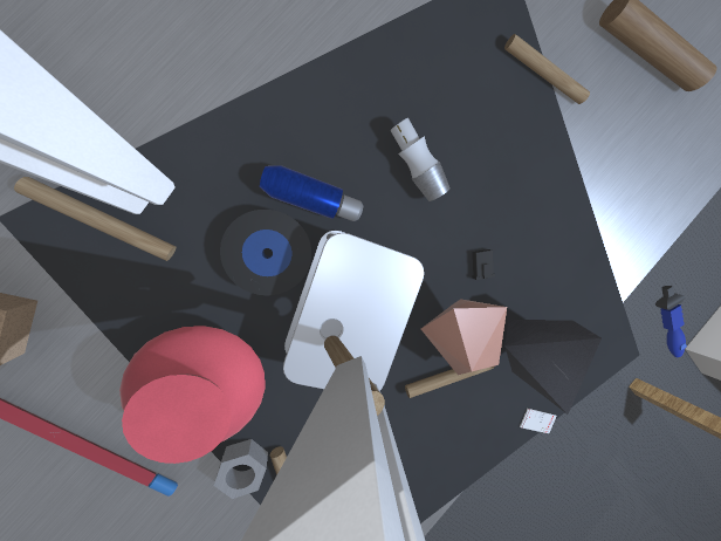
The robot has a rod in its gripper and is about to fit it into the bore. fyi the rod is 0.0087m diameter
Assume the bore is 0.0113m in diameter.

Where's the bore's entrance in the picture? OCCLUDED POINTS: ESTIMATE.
(331, 330)

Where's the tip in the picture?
(332, 343)

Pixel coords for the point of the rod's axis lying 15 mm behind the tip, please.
(338, 353)

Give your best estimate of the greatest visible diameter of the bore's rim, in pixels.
22 px

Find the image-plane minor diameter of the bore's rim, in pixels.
20 px

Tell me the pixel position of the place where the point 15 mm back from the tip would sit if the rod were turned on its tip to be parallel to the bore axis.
(336, 356)

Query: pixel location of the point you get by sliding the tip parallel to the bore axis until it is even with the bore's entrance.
(331, 339)

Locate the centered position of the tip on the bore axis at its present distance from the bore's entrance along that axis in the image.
(333, 334)

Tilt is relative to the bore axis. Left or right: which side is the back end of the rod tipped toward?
Right

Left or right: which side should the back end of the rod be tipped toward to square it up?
Left

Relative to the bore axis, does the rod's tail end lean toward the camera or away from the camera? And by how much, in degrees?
Toward, 4.6°

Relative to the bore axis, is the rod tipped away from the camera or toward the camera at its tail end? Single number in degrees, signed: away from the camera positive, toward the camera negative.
-4.6

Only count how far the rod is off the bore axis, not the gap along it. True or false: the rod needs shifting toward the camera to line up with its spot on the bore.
True
